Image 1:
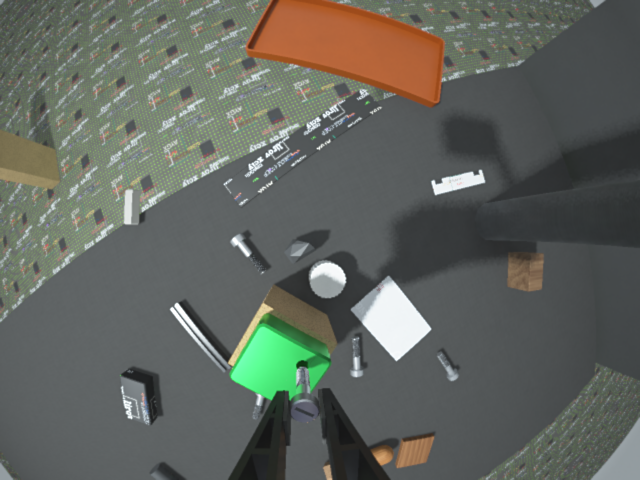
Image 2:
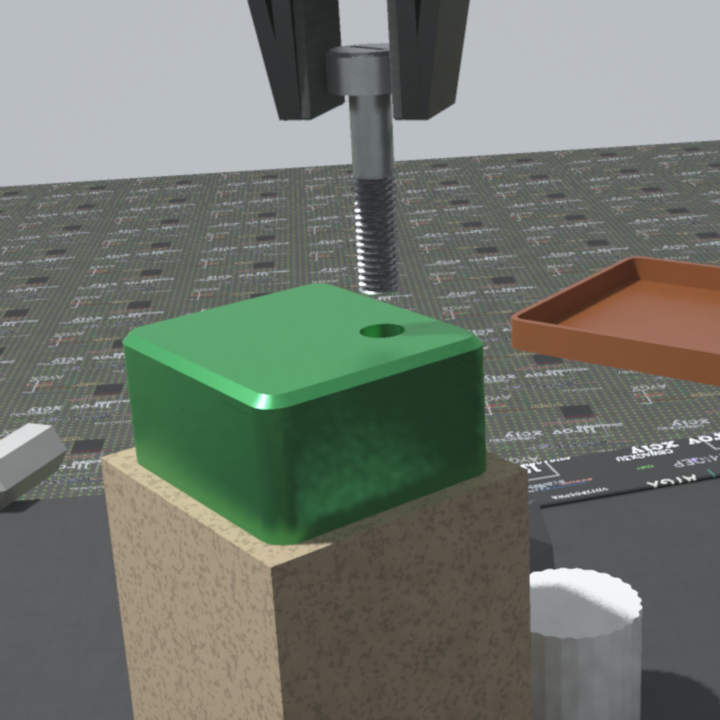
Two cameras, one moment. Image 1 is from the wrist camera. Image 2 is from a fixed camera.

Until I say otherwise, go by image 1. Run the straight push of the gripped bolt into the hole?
Yes. It's lined up and straight, so slide it straight in.
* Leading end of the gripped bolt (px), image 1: (302, 371)
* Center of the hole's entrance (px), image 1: (302, 365)
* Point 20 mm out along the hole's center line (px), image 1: (303, 380)
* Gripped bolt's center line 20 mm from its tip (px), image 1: (303, 387)
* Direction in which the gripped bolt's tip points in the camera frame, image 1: [-0.06, -0.01, 1.00]
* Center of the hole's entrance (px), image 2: (382, 330)
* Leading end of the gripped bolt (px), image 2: (379, 290)
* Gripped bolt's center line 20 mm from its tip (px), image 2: (374, 185)
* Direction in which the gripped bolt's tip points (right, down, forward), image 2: [0.05, 0.94, 0.33]
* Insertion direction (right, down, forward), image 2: [0.06, 0.94, 0.33]
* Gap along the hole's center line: 8.2 mm
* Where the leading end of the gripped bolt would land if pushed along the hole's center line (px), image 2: (381, 331)
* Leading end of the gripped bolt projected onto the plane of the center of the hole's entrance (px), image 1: (302, 366)
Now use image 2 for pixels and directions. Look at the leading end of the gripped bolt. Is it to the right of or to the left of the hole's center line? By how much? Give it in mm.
Left, 0.1 mm
